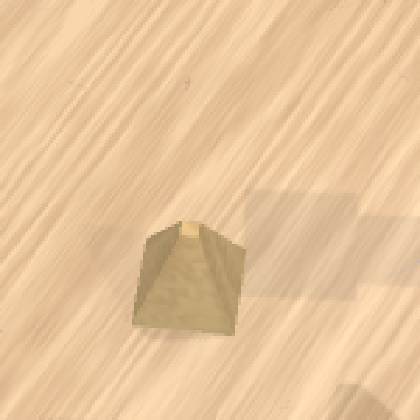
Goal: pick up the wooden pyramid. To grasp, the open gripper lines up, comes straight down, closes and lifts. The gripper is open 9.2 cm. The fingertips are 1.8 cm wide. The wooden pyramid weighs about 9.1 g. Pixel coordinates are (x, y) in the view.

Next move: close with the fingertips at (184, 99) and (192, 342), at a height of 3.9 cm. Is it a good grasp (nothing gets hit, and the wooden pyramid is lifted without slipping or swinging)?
No
